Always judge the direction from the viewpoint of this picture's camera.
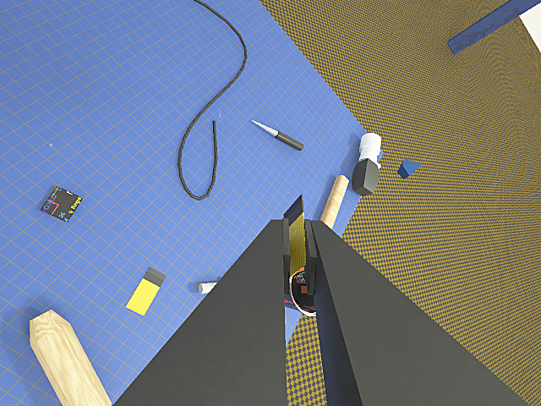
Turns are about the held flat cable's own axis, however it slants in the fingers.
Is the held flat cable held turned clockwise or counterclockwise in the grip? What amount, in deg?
28 deg clockwise
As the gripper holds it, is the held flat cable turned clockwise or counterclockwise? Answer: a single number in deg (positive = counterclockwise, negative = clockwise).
-28
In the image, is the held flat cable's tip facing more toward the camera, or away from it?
away
